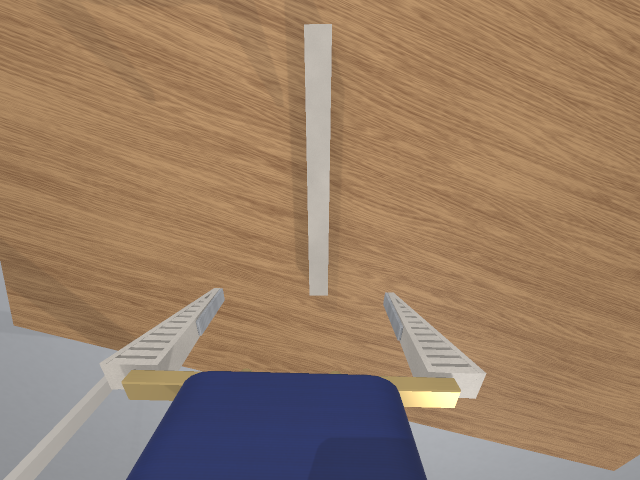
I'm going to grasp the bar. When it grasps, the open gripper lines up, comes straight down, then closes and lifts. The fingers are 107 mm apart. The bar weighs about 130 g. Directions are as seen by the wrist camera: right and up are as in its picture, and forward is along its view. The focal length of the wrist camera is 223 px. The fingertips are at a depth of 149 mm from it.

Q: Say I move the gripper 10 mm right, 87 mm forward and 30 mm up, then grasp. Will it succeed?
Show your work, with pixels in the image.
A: Open fingertips: (268, 246) and (369, 248)
Their height above the table: 32 mm
Way in: clear.
Between the pads: nothing. They close 6 mm short of it.
Answer: No.

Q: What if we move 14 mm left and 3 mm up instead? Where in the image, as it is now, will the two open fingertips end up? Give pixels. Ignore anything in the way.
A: (202, 289) and (362, 293)

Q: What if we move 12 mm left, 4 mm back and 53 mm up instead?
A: (204, 214) and (367, 218)
